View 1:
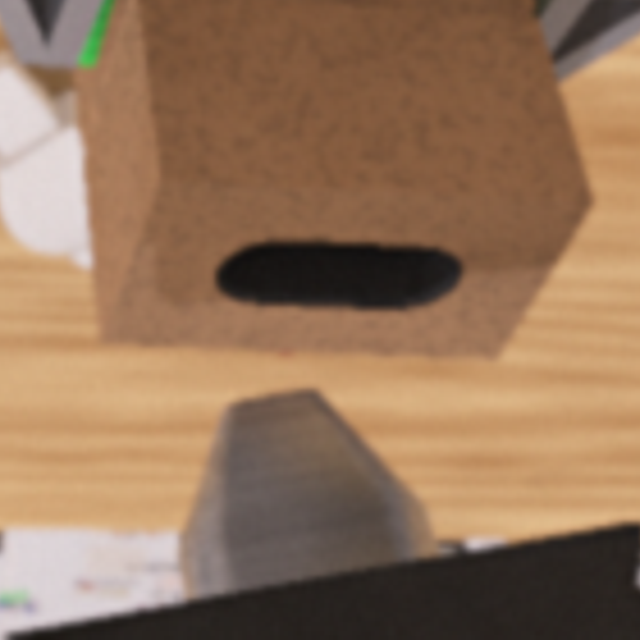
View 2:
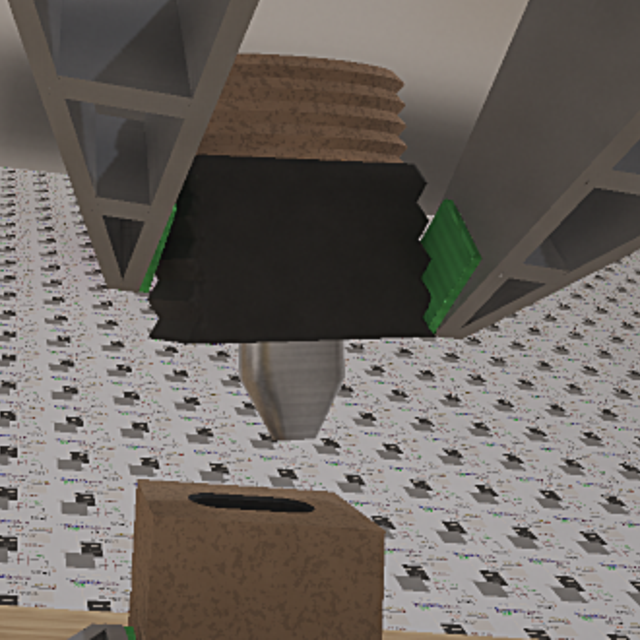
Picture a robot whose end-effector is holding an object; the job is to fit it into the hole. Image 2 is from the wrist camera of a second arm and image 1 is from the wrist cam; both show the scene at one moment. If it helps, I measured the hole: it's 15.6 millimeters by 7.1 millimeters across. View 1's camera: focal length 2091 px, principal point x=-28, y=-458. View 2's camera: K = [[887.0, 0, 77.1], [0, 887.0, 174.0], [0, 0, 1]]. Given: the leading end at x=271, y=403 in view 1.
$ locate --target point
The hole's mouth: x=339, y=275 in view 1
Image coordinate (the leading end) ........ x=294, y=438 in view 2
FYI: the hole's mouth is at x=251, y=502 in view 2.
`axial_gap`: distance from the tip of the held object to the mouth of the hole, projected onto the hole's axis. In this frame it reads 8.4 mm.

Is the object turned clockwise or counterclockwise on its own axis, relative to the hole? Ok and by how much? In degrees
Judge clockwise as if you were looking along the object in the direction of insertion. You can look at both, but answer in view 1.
counterclockwise, 17 degrees
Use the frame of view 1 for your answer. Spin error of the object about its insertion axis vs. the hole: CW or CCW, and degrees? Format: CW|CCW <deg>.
CCW 17
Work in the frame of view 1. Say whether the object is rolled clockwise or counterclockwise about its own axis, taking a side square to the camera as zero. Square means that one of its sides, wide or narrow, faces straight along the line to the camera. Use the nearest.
clockwise
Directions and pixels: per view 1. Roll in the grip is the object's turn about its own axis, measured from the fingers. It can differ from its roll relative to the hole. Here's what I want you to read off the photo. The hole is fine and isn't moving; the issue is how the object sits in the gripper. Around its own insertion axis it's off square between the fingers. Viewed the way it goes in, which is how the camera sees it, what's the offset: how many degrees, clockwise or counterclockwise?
11 degrees counterclockwise
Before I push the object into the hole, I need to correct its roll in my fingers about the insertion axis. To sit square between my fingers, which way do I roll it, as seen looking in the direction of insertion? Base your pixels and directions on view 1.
Clockwise
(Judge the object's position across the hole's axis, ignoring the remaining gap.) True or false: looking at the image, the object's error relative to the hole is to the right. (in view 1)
False
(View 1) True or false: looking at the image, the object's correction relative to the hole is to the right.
True
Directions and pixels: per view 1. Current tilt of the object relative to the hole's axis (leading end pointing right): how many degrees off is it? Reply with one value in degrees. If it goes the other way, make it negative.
-4
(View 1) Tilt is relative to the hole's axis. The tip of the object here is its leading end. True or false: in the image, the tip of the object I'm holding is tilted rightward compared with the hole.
False
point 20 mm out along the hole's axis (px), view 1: x=400, y=590
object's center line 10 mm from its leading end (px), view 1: x=310, y=568
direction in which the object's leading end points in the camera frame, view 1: [-0.12, -0.66, 0.74]
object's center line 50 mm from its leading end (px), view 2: x=282, y=72
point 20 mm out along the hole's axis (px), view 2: x=258, y=348
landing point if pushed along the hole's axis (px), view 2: x=291, y=503
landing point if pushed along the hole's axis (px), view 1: x=252, y=279
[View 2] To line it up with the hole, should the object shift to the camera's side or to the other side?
the camera's side
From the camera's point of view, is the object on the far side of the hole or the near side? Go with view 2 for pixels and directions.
The far side
